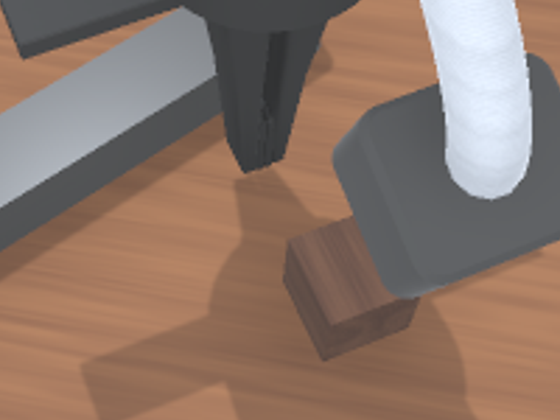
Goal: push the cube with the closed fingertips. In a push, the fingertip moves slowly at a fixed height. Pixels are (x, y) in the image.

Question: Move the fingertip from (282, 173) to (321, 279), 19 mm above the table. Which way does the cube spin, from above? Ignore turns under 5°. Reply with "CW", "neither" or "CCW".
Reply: CCW
